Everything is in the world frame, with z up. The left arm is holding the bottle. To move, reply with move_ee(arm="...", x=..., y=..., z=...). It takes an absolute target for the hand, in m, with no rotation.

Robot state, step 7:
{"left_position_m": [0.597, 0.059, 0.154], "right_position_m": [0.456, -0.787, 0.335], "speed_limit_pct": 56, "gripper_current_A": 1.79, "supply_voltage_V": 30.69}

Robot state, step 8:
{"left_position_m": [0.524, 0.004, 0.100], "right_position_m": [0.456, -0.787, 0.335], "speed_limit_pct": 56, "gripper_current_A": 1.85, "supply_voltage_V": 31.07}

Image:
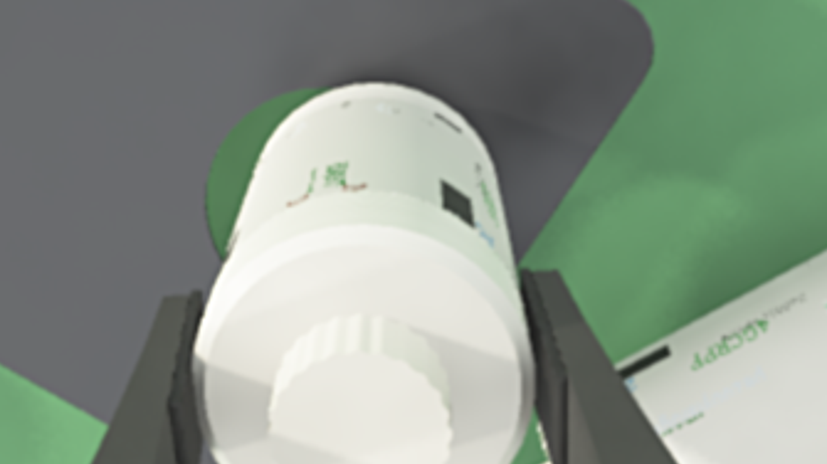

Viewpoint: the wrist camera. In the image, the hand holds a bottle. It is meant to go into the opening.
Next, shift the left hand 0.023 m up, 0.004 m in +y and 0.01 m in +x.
move_ee(arm="left", x=0.534, y=0.008, z=0.123)

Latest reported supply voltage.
31.07 V
